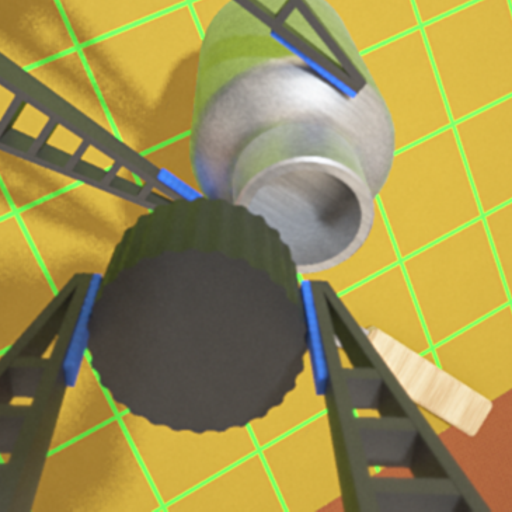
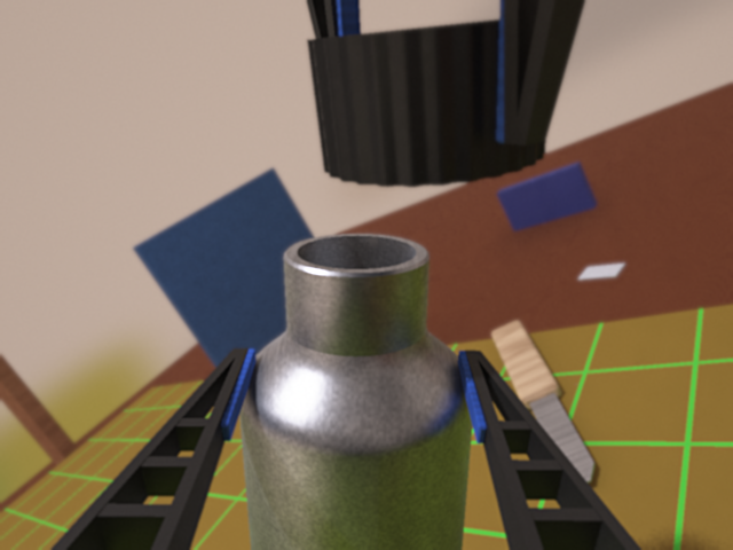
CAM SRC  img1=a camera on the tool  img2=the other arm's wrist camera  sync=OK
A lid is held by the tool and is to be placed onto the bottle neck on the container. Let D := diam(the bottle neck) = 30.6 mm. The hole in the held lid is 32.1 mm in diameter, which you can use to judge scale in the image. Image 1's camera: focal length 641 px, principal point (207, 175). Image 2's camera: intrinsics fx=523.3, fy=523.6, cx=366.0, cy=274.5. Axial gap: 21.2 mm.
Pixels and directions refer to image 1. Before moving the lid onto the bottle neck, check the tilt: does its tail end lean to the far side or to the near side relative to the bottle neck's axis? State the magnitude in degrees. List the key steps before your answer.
If it were straight, the lid would be seen about 40° from end-on
It's seen about 32° from end-on
Its tail end leans 40 - 32 = 8° to the near side, so its leading end points to the far side
Answer: 8° to the near side
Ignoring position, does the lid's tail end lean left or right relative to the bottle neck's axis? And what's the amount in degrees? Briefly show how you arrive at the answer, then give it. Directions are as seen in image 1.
Leading end at (202, 283)
10 mm back along its center line: (199, 313)
If it were straight, that would be at (200, 319)
The difference has a component of 0.6 px left
At about 5.65 px/mm, that's 0.6 / 5.65 = 0.1 mm
Its tail end leans asin(0.1 / 10) = 1° that way, so its leading end points right
Answer: 1° left
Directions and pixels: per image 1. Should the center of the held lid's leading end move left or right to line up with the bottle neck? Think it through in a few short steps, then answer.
Leading end at (202, 283), bottle neck at (303, 220)
Gap along the axis ≈ 21.2 mm
Pushed straight on, it lands at (206, 220)
Its miss has a component of 97.4 px left
Scale that way ≈ 4.59 px/mm
Offset = 97.4 / 4.59 = 21.2 mm
Answer: right
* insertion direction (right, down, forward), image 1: [0.03, -0.50, 0.87]
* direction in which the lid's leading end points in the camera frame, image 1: [0.05, -0.37, 0.93]
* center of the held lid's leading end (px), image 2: (431, 157)
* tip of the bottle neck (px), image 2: (356, 250)
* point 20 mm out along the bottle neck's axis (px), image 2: (356, 153)
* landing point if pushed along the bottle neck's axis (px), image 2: (425, 277)
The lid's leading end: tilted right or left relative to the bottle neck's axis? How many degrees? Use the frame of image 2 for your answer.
5° right
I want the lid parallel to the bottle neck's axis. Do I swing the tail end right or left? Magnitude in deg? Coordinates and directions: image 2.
5° right
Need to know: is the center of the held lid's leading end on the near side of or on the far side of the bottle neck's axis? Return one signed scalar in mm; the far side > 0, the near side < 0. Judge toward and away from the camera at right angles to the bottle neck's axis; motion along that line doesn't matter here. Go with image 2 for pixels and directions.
-16.4
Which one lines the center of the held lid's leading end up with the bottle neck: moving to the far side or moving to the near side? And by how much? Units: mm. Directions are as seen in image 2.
16.4 mm to the far side
